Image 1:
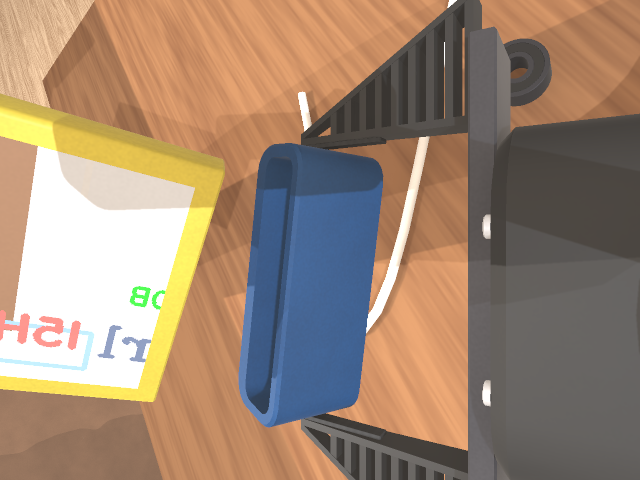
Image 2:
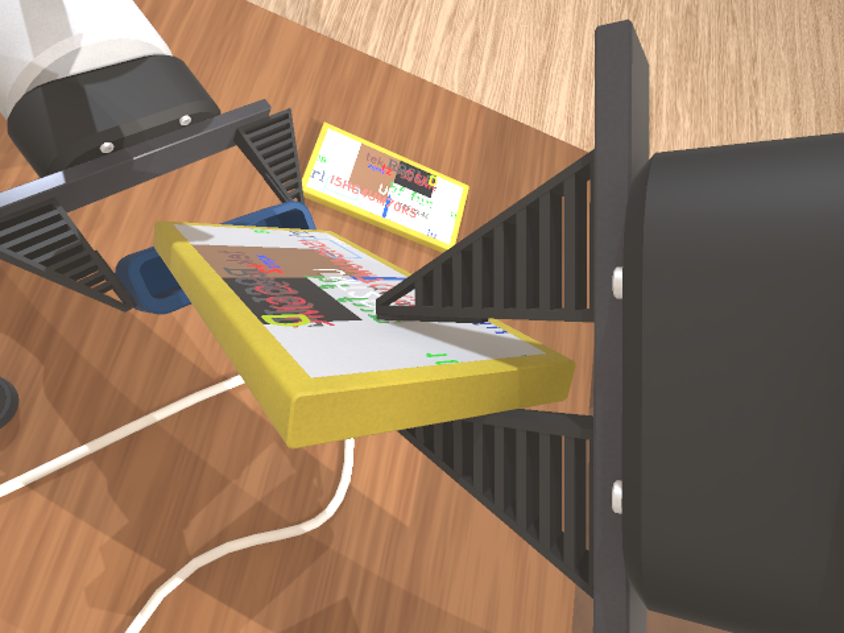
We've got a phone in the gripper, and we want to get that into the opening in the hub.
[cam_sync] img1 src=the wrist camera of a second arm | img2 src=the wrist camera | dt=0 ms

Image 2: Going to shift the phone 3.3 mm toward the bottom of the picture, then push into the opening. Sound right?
No. Tilt the phone's back end 16.2° toward the top of the picture and 6.7° further from the camera, pivoting on its tip. Twist it 21.8° anticlockwise, as seen from its back end. Then make that move, and guide it straight in.
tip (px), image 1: (187, 289)
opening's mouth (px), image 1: (267, 284)
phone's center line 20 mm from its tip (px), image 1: (97, 273)
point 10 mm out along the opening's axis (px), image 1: (234, 285)
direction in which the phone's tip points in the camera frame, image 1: [0.91, 0.24, 0.35]
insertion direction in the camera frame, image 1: [0.82, 0.05, 0.57]
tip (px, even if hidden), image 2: (250, 239)
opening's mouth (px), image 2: (233, 250)
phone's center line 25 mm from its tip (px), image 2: (272, 256)
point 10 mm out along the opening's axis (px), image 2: (241, 249)
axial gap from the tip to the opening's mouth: 23.6 mm
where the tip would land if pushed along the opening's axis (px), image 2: (229, 242)
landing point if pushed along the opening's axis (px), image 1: (273, 286)
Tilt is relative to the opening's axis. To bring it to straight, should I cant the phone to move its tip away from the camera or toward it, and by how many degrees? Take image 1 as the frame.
Tip away from the camera, 12.0°
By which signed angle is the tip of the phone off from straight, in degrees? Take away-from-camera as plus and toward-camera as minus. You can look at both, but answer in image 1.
-12.0°
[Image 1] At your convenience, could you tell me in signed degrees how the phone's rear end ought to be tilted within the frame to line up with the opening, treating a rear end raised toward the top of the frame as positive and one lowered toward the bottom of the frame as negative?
-12.8°
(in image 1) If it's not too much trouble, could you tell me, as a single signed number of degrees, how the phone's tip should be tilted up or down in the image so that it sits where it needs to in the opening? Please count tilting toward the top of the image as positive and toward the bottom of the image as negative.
+12.8°
